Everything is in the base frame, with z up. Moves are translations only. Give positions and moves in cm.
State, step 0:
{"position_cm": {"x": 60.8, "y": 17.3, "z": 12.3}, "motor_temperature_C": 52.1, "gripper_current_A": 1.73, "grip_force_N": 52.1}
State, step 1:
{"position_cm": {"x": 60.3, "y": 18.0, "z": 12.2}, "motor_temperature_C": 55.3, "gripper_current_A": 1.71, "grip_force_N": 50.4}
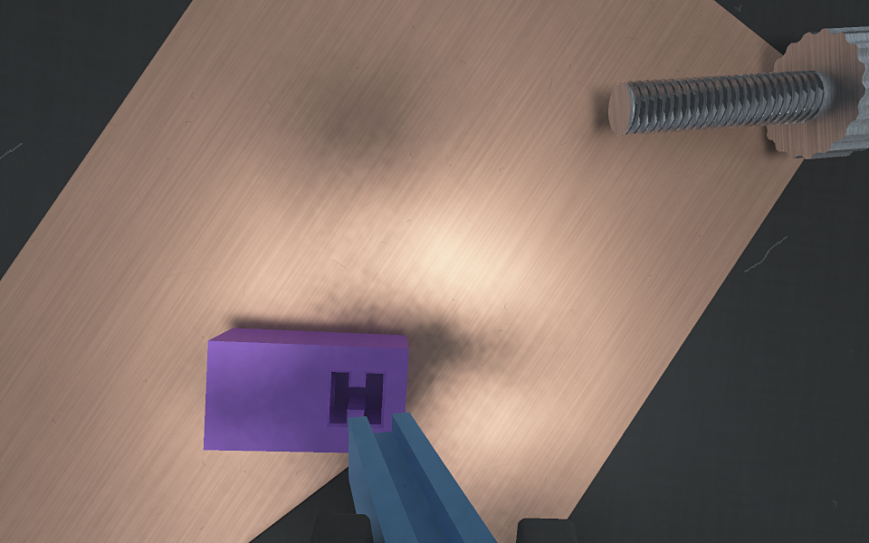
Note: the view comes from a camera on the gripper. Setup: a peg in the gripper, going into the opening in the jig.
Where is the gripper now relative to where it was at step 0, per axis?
{"x": -0.5, "y": 0.7, "z": -0.1}
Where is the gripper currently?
{"x": 60.3, "y": 18.0, "z": 12.2}
